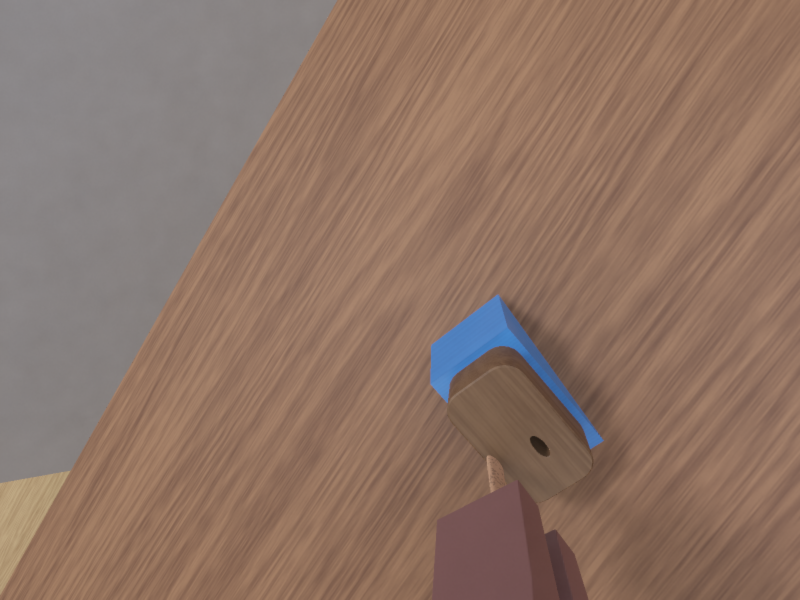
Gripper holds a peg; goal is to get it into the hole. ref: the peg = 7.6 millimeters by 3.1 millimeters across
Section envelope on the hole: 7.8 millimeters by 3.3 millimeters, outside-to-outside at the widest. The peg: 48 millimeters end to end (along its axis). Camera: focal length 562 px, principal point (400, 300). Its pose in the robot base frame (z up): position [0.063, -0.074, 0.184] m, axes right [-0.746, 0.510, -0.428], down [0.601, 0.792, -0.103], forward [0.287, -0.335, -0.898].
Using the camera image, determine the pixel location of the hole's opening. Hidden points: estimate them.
(540, 446)

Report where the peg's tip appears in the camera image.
(494, 464)

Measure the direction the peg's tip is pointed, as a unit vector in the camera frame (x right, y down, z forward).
[0.07, -0.36, 0.93]

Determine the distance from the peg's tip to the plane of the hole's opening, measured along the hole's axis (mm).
2.2

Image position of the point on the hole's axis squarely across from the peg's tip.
(540, 450)

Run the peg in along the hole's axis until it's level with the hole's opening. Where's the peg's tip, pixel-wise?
(494, 460)

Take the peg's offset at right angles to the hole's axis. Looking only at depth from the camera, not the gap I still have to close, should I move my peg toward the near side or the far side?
Toward the near side.

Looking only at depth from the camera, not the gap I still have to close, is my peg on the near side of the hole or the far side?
It's on the far side.

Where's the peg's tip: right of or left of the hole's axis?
left

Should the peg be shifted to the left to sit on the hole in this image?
No

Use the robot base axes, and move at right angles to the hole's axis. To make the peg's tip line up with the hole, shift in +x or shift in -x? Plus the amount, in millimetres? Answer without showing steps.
12.8 mm -x

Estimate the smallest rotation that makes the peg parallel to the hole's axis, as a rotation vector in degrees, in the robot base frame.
[6, 0, 0]

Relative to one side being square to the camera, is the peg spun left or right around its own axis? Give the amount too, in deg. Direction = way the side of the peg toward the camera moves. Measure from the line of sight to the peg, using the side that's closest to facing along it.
25° left

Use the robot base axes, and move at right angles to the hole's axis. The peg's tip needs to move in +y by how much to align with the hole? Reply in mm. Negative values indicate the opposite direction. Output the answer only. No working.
+3.6

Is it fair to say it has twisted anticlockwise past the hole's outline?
No

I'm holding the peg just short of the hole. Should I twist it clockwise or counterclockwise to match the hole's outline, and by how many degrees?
Counterclockwise, 6 degrees.

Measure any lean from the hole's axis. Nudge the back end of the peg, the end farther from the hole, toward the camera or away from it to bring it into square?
Toward the camera

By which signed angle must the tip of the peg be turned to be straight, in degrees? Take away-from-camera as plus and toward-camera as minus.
+5°
